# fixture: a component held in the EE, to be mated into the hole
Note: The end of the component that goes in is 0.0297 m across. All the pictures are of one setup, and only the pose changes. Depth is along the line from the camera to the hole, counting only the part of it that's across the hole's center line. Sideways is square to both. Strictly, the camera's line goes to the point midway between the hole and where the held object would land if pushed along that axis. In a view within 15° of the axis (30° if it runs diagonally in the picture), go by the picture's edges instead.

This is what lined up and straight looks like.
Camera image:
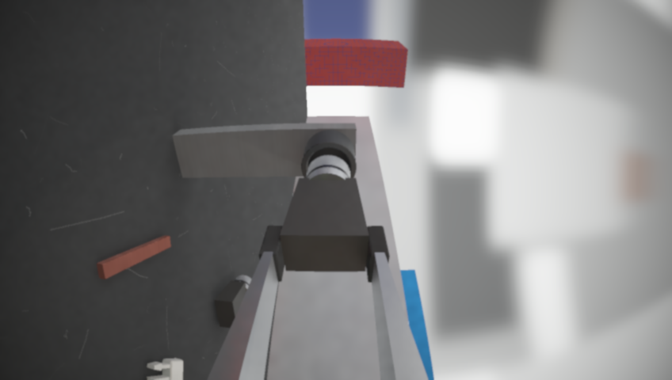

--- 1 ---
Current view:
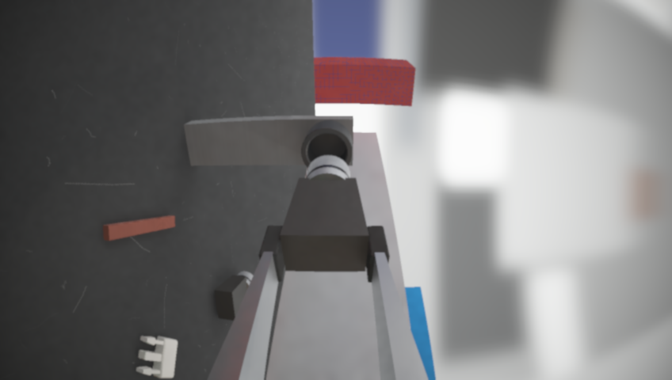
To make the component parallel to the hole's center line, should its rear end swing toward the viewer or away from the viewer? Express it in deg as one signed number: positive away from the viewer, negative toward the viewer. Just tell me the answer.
-4
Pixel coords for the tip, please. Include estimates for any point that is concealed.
[328, 174]
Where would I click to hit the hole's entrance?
[326, 152]
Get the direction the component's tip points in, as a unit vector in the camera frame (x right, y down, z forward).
[0.00, -0.51, 0.86]

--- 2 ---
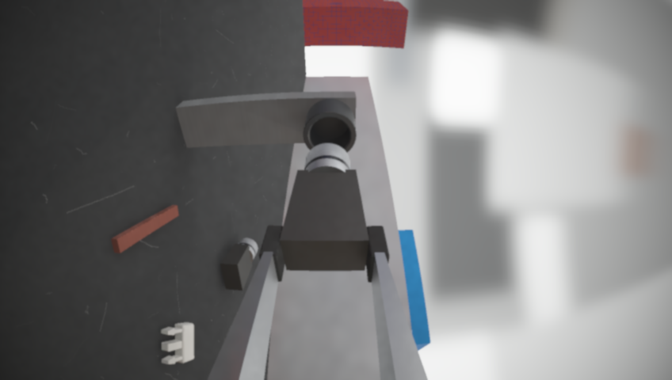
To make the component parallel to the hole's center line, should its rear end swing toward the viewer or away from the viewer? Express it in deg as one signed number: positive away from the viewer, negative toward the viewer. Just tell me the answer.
0
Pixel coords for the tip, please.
[327, 161]
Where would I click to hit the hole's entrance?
[329, 136]
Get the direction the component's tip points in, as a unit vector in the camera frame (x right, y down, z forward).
[0.00, -0.63, 0.78]

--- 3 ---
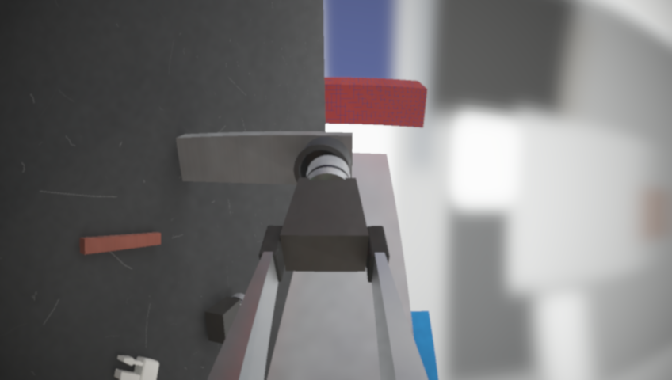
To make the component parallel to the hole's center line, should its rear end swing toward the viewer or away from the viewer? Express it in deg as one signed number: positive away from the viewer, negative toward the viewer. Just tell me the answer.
-6
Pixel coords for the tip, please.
[328, 174]
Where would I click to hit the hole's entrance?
[321, 171]
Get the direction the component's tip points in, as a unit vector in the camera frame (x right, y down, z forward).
[0.00, -0.51, 0.86]

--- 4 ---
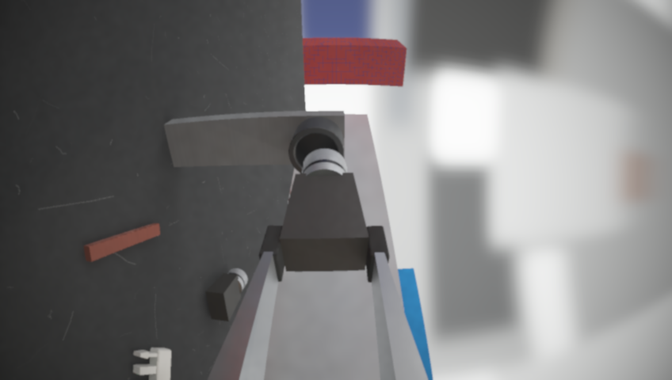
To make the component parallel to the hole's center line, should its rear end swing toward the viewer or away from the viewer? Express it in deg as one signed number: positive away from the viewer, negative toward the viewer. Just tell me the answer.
-4
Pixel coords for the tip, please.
[324, 167]
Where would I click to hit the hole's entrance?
[316, 153]
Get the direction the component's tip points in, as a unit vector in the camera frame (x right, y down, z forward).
[-0.03, -0.58, 0.81]

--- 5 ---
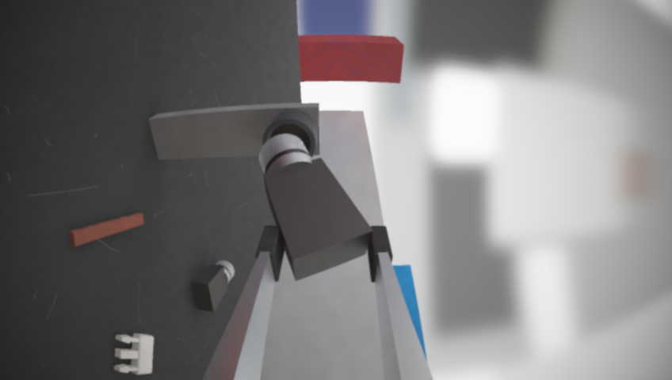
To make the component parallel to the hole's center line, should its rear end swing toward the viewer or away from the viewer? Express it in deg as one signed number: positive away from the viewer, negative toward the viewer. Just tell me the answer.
-6
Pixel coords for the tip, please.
[280, 152]
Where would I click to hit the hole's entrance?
[288, 144]
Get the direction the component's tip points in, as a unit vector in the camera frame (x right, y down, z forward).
[-0.42, -0.70, 0.58]

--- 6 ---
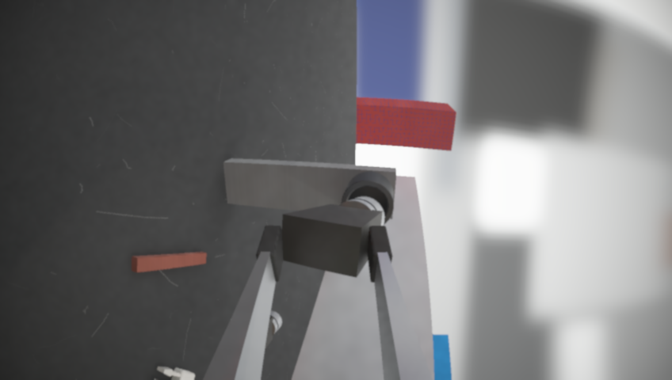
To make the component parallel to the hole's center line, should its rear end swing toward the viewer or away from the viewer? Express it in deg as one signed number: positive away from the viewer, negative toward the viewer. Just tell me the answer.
12
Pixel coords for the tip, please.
[364, 217]
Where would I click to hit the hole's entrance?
[367, 205]
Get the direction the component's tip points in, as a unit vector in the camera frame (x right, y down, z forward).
[0.36, -0.07, 0.93]

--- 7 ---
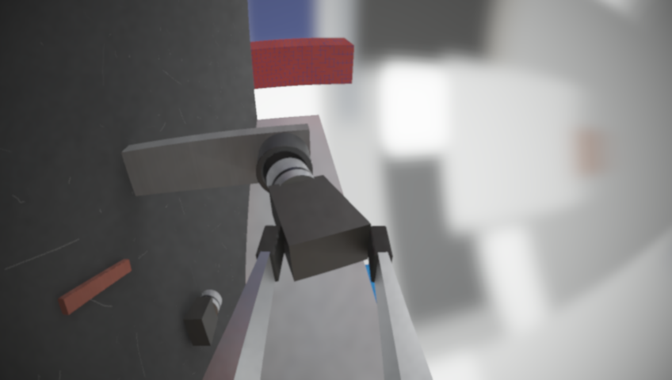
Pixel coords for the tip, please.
[287, 177]
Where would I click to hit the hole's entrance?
[284, 172]
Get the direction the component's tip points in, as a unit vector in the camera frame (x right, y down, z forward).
[-0.39, -0.48, 0.79]
